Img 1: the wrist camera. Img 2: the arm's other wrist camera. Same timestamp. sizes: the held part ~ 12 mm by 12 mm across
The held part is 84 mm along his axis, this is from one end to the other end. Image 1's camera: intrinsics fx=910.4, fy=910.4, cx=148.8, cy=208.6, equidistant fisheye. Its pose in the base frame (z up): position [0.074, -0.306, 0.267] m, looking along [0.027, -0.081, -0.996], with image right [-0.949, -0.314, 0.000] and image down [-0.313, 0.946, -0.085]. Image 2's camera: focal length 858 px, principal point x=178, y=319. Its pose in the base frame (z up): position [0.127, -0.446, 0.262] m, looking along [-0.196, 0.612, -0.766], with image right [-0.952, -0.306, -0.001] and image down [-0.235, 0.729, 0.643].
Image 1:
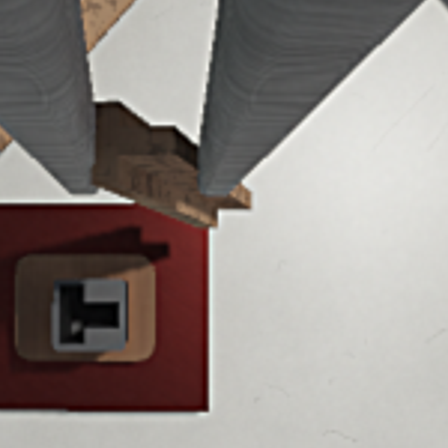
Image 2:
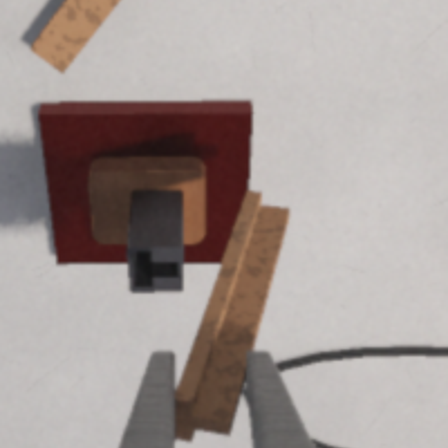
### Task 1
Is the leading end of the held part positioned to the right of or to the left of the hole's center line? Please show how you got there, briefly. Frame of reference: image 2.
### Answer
Tip at x=268, y=211, hole at x=155, y=270
Gap along the axis ≈ 7.8 mm
Pushed straight in, it lands at x=266, y=196
Its miss has a component of 113.4 px right
Scale that way ≈ 3.4 px/mm
Offset = 113.4 / 3.4 = 33.4 mm
Answer: Right
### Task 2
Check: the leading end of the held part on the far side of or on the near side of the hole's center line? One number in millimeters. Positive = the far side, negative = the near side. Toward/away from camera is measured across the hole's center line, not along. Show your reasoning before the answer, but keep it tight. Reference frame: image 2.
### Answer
Tip at x=268, y=211, hole at x=155, y=270
Gap along the axis ≈ 7.8 mm
Pushed straight in, it lands at x=266, y=196
Its miss has a component of 68.4 px to the near side
Scale that way ≈ 2.82 px/mm
Offset = 68.4 / 2.82 = 24.3 mm
Answer: -24.3
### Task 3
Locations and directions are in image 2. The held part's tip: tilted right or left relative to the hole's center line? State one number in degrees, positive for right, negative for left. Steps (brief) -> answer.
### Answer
Tip at x=268, y=211
50 mm back along its center line: x=233, y=323
If it were straight, that would be at x=285, y=328
The difference has a component of 51.5 px left
At about 4.3 px/mm, that's 51.5 / 4.3 = 12.0 mm
Its back end leans asin(12.0 / 50) = 14° that way, so its tip points right
Answer: +14
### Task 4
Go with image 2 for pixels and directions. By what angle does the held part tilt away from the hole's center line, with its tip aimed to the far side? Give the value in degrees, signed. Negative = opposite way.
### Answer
+1
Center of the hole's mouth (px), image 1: x=88, y=314
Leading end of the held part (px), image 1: x=226, y=202
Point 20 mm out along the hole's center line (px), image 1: x=82, y=317
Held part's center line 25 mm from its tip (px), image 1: x=207, y=189
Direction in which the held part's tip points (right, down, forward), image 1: [0.24, 0.09, 0.97]
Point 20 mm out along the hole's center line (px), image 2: x=154, y=312
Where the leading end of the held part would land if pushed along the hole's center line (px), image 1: x=224, y=205
